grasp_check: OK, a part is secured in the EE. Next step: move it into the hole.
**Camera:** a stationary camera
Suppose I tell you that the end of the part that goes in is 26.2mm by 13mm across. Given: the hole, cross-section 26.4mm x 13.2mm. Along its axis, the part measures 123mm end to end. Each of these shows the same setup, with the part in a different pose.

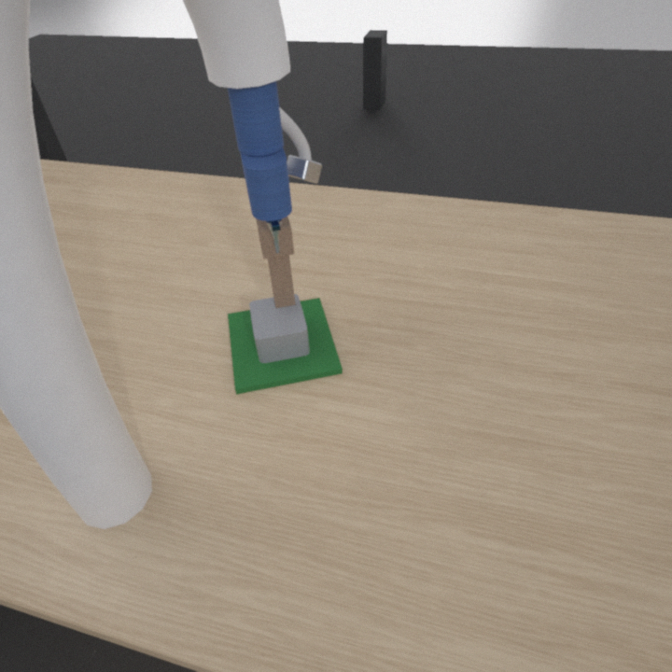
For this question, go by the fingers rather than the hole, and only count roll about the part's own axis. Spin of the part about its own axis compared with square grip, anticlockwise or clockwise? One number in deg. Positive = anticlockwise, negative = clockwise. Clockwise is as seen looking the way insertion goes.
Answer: 0

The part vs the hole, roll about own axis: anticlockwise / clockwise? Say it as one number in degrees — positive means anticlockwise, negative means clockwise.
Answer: 0

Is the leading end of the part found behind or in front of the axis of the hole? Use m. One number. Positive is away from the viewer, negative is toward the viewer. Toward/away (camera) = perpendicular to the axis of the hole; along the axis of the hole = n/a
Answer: 0.0000
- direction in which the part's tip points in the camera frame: [0.04, 0.72, 0.69]

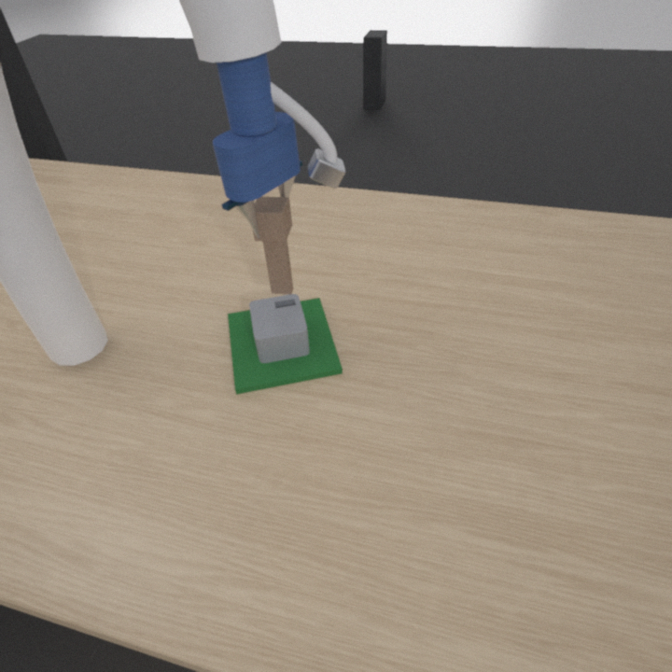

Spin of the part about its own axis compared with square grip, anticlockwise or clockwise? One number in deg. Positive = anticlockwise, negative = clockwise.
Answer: 30

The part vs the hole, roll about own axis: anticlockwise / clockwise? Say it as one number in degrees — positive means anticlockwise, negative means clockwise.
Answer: -21

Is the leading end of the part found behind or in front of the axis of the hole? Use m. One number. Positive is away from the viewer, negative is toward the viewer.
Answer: 0.0021
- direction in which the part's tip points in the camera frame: [0.04, 0.72, 0.69]

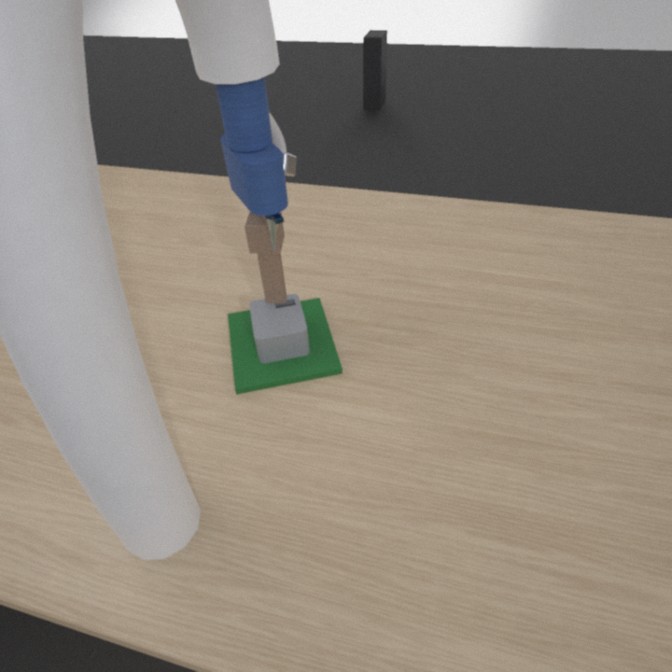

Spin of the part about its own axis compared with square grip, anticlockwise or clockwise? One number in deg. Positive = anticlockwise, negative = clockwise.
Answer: -31

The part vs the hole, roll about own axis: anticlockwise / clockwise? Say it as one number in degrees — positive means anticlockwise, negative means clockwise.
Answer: -16

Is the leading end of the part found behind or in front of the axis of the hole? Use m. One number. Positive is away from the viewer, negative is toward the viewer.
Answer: 0.0058
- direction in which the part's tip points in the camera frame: [0.04, 0.72, 0.69]

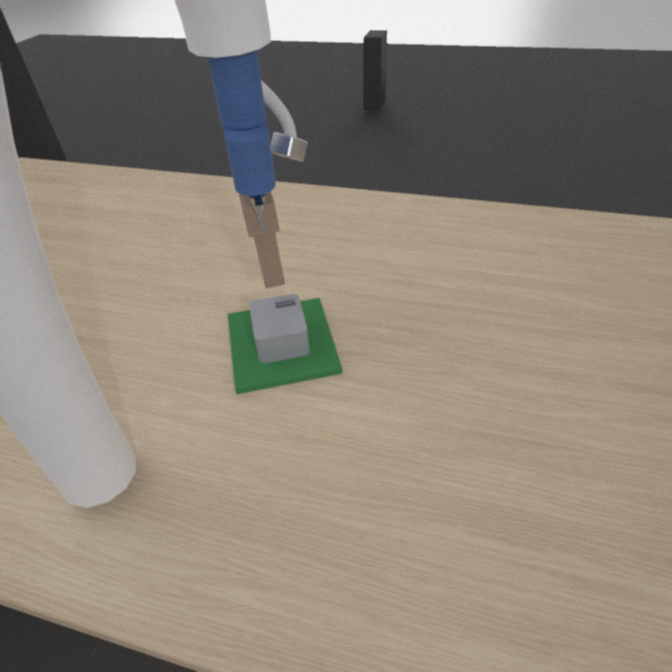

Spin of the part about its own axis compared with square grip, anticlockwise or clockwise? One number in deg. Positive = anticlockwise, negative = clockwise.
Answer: 1

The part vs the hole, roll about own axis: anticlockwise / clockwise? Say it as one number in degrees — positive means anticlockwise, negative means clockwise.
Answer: 1

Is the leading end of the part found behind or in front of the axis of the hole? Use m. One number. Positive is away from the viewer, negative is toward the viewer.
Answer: 0.0172
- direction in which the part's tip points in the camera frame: [0.08, 0.71, 0.70]

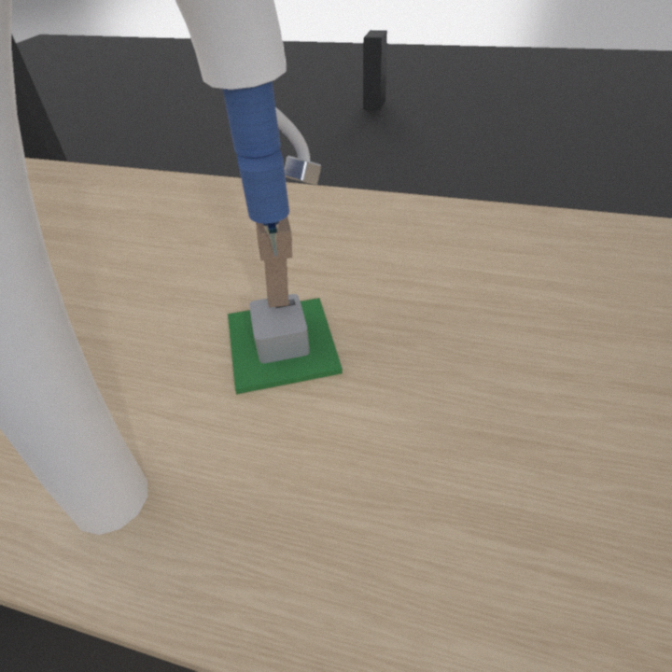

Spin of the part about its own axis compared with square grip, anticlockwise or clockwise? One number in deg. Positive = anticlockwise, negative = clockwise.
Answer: 0

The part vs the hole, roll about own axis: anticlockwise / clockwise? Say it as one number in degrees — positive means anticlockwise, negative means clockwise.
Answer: -1

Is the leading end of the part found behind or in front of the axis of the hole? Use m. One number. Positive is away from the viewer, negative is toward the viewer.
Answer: -0.0006
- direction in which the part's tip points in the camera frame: [-0.04, 0.68, 0.74]

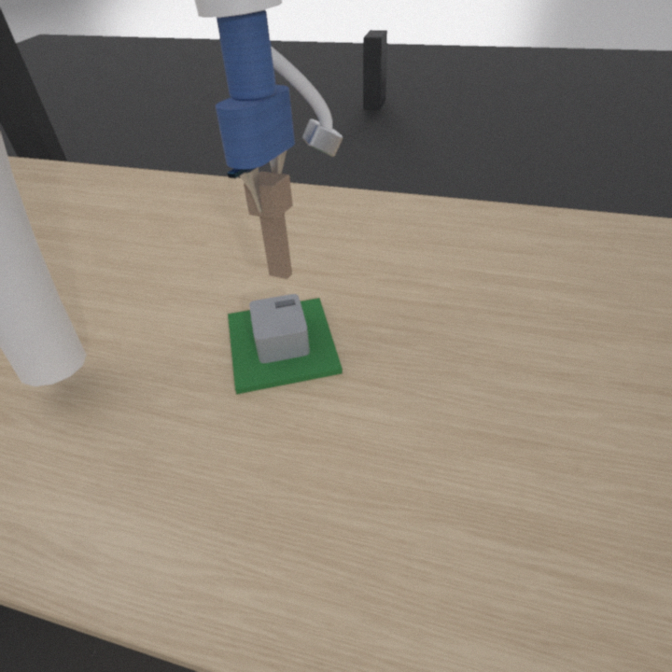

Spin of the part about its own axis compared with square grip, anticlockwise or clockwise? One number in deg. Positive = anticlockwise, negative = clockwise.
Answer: 0

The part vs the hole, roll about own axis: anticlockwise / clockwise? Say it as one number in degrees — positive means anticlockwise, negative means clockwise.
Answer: -38

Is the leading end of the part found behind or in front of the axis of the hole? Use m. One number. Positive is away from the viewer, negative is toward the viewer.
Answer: 0.0021
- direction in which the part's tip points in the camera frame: [0.06, 0.78, 0.63]

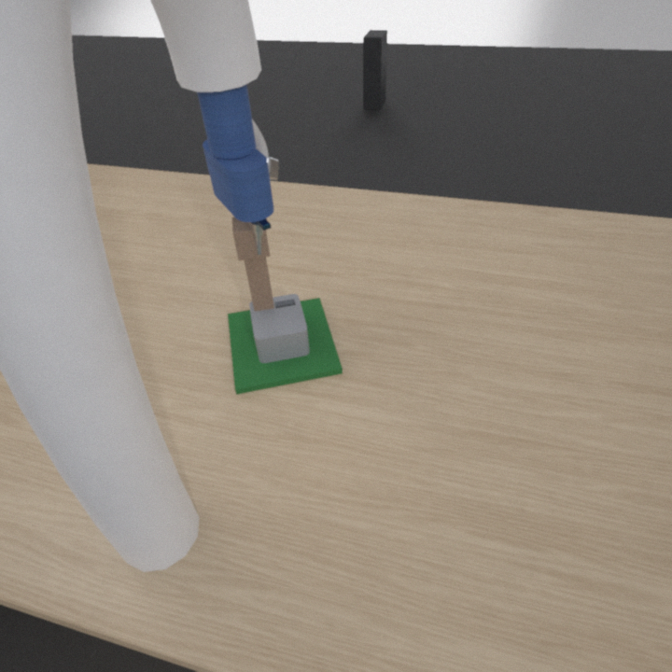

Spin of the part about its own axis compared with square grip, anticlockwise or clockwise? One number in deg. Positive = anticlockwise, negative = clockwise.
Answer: -21

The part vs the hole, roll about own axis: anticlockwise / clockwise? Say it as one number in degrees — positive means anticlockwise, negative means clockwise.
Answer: -2

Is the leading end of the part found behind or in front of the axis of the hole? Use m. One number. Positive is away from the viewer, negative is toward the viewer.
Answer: -0.0011
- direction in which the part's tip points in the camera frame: [0.05, 0.74, 0.67]

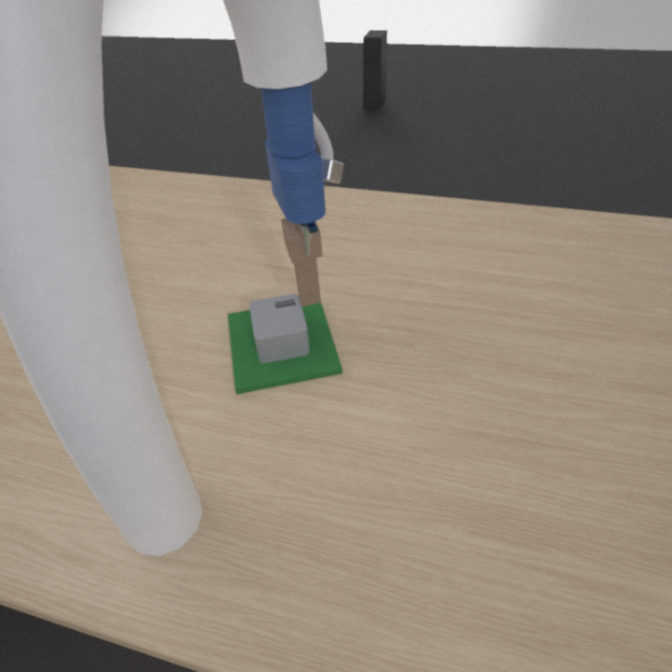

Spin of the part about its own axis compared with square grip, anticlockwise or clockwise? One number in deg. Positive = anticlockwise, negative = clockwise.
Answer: -3

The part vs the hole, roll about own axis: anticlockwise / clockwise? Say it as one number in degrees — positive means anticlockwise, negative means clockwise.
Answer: 3
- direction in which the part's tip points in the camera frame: [0.05, 0.64, 0.77]
